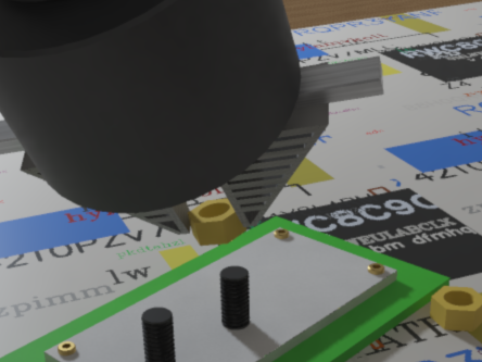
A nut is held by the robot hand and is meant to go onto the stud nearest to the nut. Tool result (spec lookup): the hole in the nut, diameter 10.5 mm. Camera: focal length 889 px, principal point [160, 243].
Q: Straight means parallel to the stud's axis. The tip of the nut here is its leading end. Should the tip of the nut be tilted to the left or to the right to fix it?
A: The tip should be tilted to the left.

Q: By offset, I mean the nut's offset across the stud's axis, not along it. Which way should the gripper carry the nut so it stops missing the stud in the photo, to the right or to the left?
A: It should carry it to the right.
